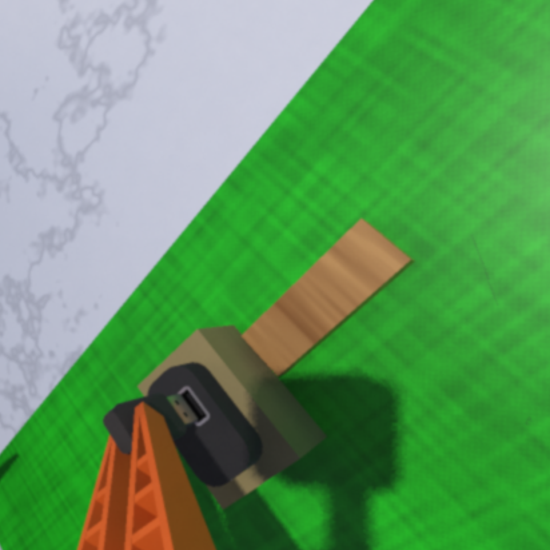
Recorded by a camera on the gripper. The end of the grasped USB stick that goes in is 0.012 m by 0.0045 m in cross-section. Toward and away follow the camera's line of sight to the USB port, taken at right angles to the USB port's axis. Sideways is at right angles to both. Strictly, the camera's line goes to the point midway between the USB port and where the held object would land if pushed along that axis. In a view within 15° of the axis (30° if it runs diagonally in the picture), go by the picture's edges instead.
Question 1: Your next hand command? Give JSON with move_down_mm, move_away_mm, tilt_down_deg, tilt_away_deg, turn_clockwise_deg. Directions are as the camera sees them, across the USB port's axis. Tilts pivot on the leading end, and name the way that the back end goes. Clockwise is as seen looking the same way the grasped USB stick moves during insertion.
{"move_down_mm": -0.2, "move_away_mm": 0.1, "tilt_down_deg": 0, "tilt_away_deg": 0, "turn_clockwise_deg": 0}
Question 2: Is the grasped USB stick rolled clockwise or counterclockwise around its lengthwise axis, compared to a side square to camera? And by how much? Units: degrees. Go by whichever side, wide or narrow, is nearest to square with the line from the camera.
counterclockwise, 18°
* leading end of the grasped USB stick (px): (184, 409)
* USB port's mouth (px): (192, 405)
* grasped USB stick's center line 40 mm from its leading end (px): (122, 431)
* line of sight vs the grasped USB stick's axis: 31°
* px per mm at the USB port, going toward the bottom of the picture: 2.7
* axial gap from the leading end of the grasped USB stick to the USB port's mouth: 6 mm
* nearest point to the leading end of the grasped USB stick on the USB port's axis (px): (184, 408)
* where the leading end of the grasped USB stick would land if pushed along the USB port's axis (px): (193, 406)
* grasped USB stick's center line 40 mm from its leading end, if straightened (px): (122, 432)
